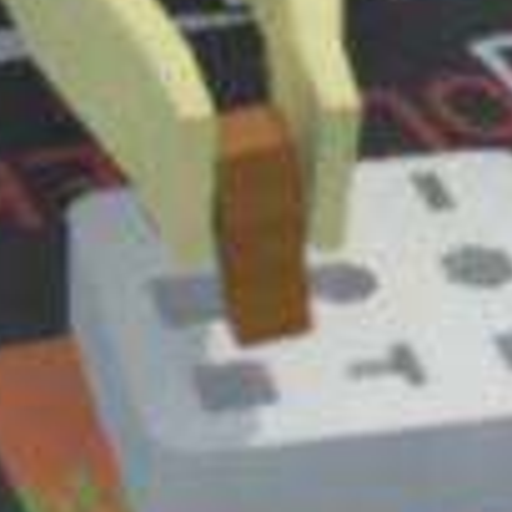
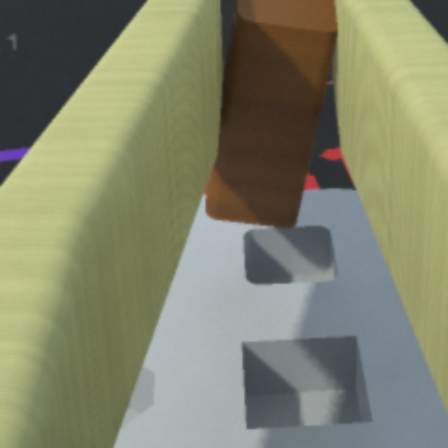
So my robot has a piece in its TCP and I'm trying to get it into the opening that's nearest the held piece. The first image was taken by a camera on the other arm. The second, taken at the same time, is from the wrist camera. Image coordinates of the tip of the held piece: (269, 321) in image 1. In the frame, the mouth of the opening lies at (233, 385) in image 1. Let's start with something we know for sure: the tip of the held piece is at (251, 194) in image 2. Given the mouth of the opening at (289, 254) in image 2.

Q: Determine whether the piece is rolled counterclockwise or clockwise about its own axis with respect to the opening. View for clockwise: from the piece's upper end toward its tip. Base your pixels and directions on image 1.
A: clockwise
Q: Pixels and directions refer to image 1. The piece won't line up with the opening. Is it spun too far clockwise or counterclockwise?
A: It's spun 3° too far clockwise.
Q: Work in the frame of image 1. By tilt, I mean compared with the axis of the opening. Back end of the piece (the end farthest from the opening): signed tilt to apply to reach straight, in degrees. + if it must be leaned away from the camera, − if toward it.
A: -2°
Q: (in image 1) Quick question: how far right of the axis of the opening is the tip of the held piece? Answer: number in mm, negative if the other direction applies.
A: +4.9
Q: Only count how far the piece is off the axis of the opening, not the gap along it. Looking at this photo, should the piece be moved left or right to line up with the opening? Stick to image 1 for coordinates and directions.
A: It should be moved left.
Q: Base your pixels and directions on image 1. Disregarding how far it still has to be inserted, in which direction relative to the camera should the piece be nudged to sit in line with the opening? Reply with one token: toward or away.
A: toward
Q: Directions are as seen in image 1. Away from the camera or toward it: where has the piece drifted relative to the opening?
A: Away from it
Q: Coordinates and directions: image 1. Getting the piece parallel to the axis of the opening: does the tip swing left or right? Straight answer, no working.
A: left
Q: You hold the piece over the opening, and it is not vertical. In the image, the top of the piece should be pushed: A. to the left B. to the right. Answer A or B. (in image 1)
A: B
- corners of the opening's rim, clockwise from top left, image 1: (185, 366), (262, 357), (283, 404), (204, 413)
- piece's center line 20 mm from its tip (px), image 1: (253, 203)
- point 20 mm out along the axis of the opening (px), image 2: (287, 135)
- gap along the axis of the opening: 10.8 mm
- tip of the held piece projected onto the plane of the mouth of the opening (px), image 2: (253, 257)
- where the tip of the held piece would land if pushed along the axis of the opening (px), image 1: (264, 380)
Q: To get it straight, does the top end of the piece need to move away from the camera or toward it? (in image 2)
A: Away
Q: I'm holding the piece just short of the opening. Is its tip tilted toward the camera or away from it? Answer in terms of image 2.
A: Away from the camera.
